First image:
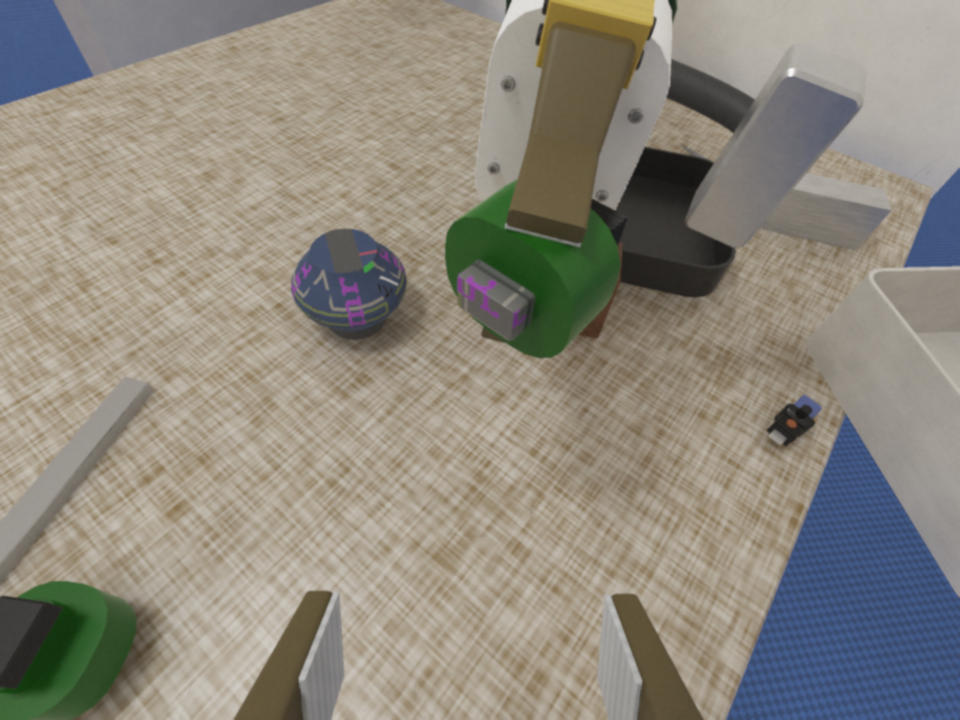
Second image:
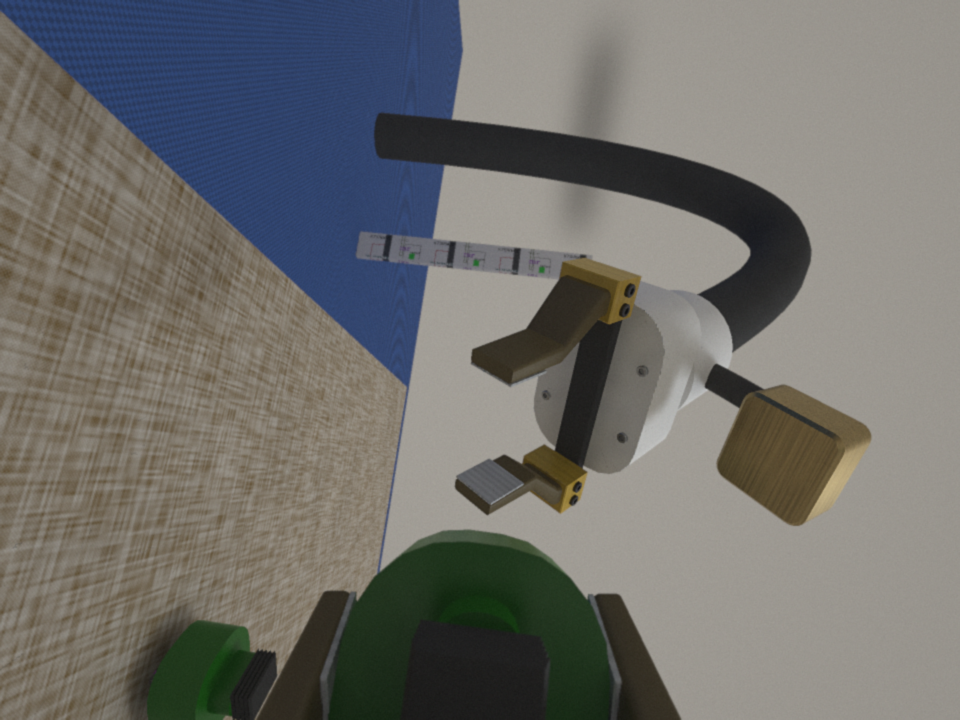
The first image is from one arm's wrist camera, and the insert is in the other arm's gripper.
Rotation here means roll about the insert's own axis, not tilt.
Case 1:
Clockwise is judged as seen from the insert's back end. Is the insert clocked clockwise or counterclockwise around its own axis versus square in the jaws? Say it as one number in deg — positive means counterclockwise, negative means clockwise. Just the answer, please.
-6.6

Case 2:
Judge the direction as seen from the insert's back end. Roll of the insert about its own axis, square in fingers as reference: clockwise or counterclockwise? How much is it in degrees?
6.6 degrees clockwise
